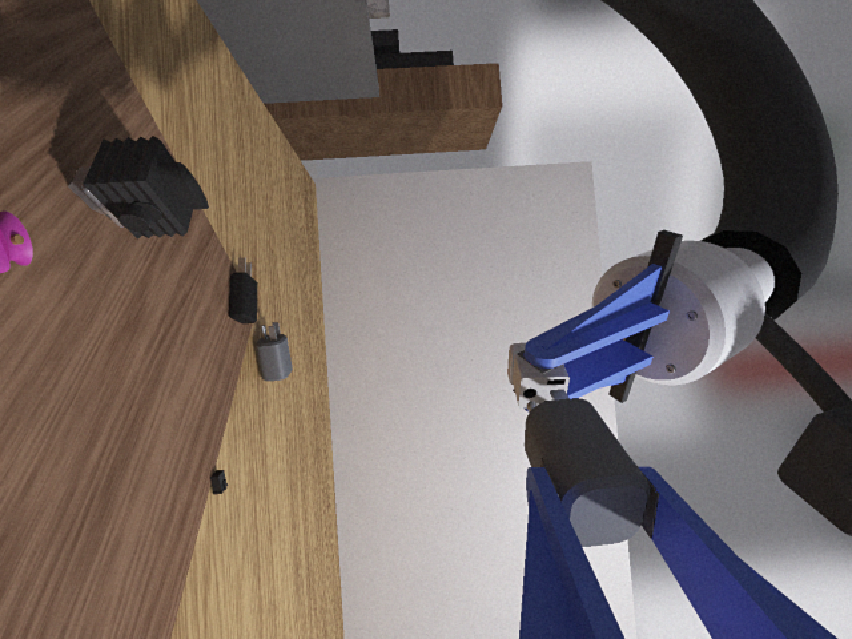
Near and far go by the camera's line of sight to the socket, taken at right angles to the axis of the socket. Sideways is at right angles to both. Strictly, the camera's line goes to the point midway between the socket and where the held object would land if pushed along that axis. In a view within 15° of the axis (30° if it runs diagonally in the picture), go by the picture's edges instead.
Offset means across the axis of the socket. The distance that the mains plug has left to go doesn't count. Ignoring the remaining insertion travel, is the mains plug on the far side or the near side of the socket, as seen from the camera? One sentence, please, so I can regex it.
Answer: It is on the far side.
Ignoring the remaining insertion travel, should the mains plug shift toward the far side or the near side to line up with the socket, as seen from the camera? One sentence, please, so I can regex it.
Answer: It should shift toward the near side.
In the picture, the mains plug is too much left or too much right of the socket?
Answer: Too much left
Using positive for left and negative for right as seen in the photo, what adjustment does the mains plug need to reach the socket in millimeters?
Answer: -1.0 mm
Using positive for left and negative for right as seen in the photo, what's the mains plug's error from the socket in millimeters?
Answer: +1.0 mm
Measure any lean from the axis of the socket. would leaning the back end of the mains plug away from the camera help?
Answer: yes
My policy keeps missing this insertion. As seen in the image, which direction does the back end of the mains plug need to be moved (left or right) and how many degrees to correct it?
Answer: Left, 8 degrees
